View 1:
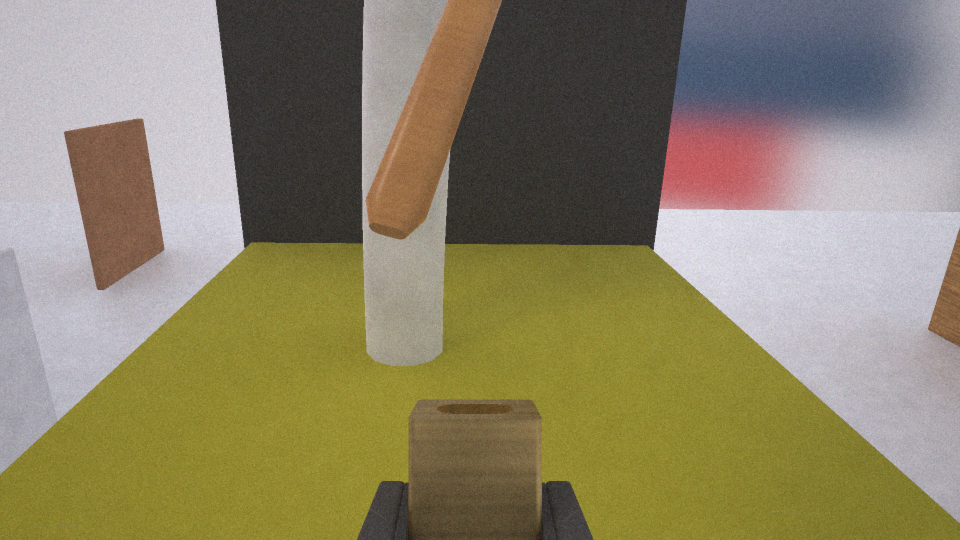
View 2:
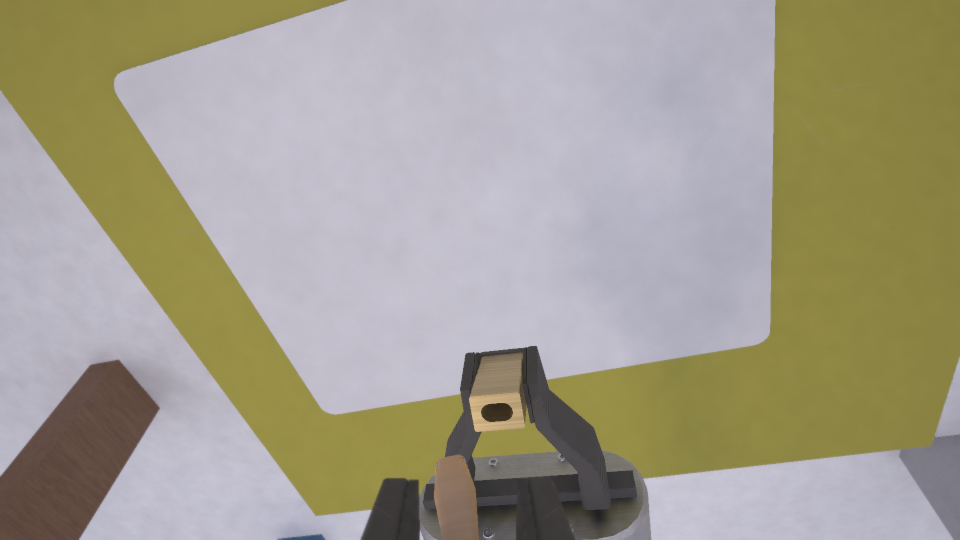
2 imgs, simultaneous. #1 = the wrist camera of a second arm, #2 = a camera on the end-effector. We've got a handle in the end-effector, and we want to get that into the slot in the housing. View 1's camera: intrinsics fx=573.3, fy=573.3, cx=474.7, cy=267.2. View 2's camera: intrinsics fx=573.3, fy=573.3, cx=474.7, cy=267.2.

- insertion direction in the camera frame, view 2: [0.13, -0.25, 0.96]
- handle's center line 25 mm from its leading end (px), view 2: [452, 474]
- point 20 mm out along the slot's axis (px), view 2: [491, 442]
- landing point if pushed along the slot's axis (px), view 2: [463, 421]
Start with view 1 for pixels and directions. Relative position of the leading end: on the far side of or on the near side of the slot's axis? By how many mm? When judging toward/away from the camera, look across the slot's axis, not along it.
1.3 mm to the near side
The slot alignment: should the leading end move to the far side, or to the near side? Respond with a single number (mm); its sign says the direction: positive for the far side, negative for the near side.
1.3
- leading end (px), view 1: [387, 231]
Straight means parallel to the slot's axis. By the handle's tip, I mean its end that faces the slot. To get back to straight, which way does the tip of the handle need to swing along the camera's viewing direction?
Away from the camera
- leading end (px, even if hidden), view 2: [450, 463]
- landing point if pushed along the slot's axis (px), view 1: [386, 412]
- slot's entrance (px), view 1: [475, 408]
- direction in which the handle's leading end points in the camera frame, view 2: [-0.06, 0.21, 0.98]
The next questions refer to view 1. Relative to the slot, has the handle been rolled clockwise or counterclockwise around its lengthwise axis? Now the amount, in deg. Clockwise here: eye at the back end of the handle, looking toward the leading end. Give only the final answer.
3 deg counterclockwise
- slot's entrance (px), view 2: [496, 412]
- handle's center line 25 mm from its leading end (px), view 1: [434, 107]
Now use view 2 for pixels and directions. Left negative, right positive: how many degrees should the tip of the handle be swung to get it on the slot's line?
4°
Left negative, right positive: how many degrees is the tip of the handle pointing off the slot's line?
-4°
